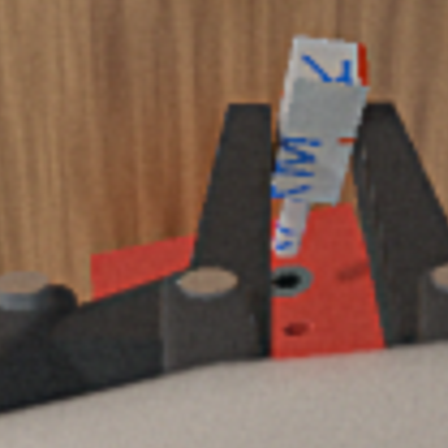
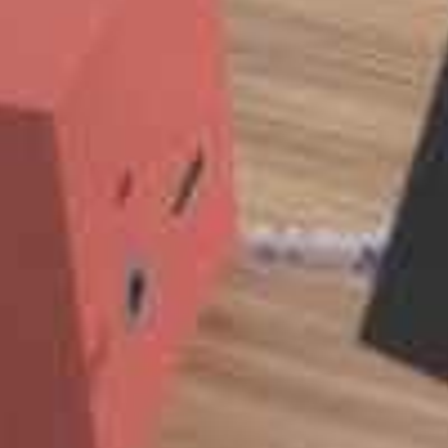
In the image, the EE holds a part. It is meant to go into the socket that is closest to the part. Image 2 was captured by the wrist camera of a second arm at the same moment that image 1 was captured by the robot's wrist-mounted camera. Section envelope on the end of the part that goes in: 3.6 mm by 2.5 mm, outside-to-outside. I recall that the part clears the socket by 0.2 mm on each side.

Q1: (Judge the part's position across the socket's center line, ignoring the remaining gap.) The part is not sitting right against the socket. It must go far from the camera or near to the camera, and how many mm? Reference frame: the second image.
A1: Near to the camera, by 1.8 mm.
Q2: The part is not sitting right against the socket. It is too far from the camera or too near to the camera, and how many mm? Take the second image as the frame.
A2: Too far from the camera, by 1.8 mm.
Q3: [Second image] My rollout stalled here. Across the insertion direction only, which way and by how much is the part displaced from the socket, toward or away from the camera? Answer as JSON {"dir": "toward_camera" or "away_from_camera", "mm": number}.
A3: {"dir": "away_from_camera", "mm": 1.8}
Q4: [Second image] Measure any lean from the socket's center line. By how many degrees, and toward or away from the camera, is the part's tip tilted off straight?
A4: 21.8 degrees, away from the camera.
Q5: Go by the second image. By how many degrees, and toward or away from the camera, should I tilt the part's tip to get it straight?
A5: 21.8 degrees, toward the camera.
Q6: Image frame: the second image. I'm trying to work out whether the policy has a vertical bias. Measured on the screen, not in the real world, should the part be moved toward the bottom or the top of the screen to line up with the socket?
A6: Top
